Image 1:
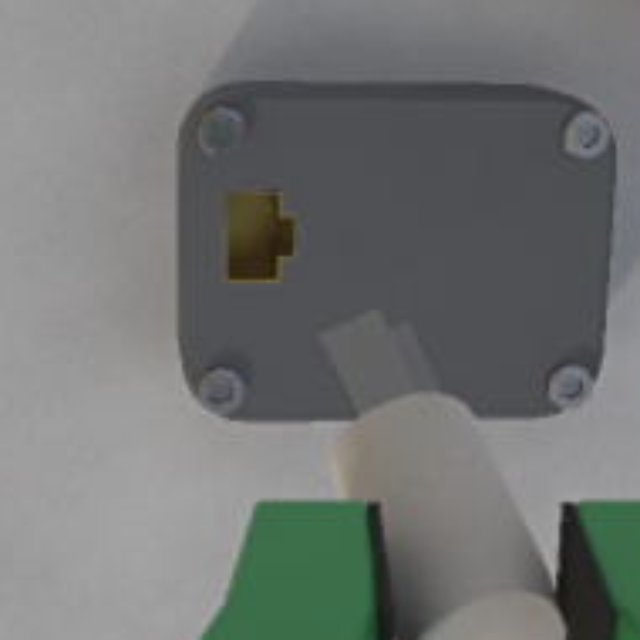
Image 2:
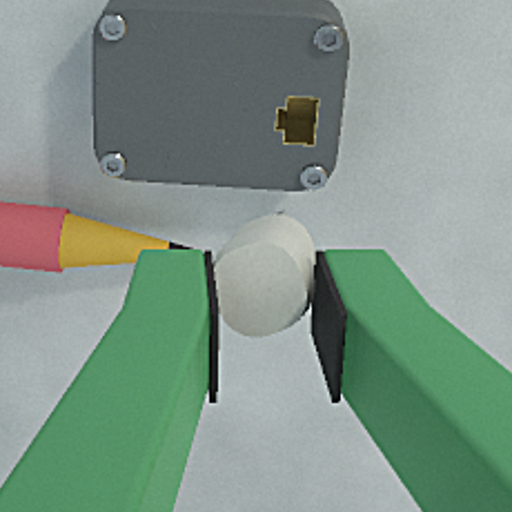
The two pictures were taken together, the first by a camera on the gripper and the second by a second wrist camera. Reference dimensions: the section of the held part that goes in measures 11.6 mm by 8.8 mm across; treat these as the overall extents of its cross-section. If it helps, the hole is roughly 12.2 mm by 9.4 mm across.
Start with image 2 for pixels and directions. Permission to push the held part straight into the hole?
No. Swing the held part's rear end 4 degrees right and 23 degrees to the far side, pivoting on its tip. Roll it 27 degrees clockwise, as seen from its rear end. Move the held part 0.6 cm right and 0.2 cm to the far side. Then guide it straight in.
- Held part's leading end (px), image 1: (366,359)
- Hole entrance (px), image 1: (252,237)
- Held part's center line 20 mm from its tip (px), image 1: (420,487)
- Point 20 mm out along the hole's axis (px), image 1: (266,265)
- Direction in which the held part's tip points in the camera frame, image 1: [-0.21, -0.58, 0.79]
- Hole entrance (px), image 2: (300,121)
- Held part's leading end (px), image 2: (279,244)
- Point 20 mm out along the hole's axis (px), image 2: (304,156)
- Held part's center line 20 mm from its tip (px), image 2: (270,264)
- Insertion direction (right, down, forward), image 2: [0.11, -0.43, 0.90]
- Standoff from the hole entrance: 6.2 cm
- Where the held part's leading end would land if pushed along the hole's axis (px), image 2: (275,114)
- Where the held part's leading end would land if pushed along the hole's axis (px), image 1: (298,247)
